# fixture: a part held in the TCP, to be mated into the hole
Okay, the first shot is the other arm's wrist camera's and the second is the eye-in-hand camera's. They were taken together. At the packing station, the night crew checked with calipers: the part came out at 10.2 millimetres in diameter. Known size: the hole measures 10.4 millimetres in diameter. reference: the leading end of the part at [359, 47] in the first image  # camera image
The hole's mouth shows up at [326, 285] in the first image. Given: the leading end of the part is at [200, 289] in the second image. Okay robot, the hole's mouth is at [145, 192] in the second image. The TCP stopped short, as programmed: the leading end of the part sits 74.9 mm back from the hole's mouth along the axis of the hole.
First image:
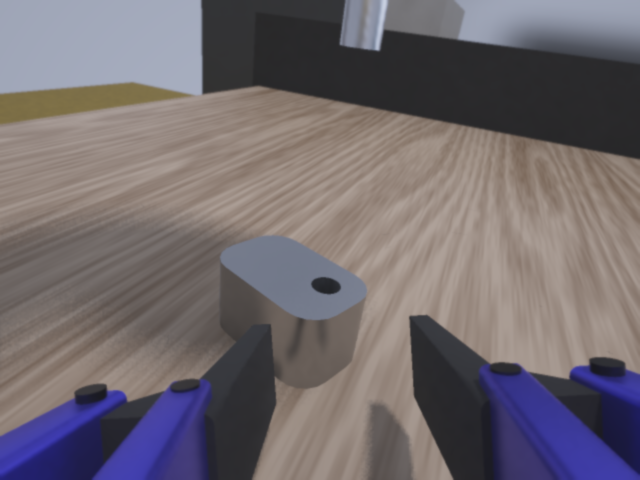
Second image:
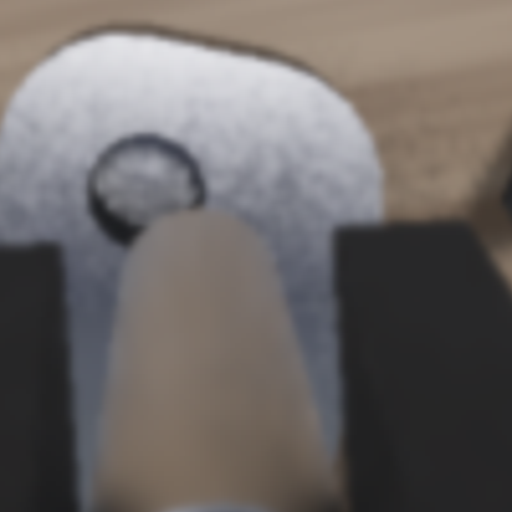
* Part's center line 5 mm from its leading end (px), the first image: [363, 25]
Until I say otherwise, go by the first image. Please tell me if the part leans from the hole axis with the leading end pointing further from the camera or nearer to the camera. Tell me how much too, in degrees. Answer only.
0.0°
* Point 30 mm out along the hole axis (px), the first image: [338, 205]
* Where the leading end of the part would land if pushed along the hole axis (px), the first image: [322, 292]
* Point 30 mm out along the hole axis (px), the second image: [142, 230]
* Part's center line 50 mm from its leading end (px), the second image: [209, 428]
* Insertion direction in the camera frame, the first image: [-0.12, 0.88, 0.46]
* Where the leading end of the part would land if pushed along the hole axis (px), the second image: [192, 178]
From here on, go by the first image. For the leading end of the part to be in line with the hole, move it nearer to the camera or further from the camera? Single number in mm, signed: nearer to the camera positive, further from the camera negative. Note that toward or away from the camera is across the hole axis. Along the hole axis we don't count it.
-4
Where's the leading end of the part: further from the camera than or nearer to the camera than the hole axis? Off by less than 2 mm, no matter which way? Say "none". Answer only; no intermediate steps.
Nearer
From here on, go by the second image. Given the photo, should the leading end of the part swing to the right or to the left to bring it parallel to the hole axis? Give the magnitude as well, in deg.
0.0°
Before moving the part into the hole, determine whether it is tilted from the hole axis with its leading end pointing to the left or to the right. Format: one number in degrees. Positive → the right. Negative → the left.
0.0
